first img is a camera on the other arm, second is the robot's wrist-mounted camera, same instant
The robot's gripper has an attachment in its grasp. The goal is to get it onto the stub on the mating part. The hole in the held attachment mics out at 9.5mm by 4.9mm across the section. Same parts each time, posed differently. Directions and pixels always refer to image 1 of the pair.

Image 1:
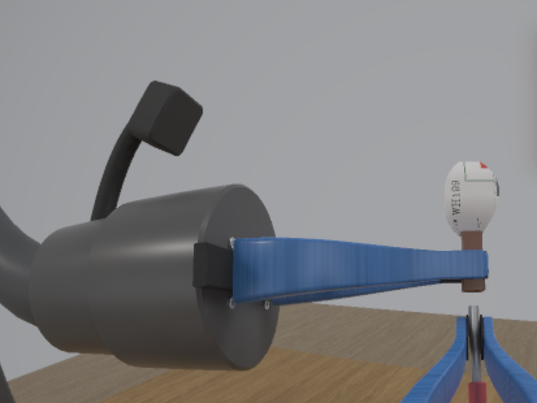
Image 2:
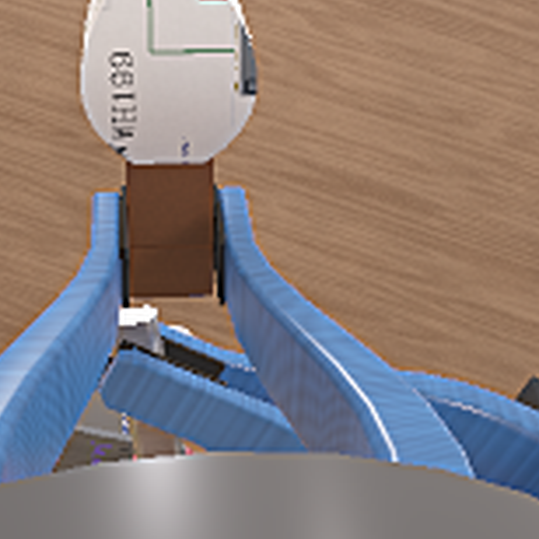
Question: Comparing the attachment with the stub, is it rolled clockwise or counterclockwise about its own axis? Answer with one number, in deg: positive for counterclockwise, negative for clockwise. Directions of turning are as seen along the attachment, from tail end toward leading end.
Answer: 0
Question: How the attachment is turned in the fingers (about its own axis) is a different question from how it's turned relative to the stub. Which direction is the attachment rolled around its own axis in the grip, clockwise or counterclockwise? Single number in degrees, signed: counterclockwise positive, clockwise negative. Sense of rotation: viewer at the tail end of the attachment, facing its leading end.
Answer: 0
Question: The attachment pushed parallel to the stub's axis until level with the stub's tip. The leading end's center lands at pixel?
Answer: (473, 303)

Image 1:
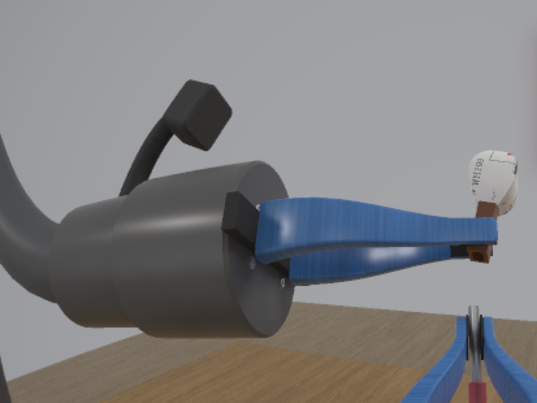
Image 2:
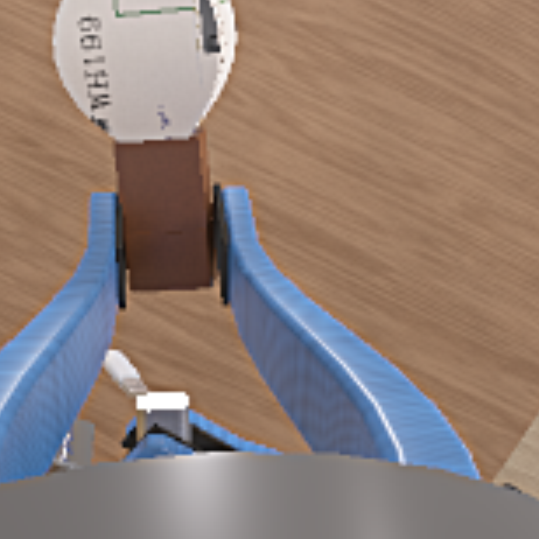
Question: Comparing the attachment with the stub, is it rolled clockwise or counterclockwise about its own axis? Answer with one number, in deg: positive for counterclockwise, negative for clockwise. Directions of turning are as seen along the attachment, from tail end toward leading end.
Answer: -11
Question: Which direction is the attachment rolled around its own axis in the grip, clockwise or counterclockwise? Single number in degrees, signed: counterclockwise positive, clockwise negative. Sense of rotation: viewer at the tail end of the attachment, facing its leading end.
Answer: -11
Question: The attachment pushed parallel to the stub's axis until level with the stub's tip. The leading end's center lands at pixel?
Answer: (480, 305)
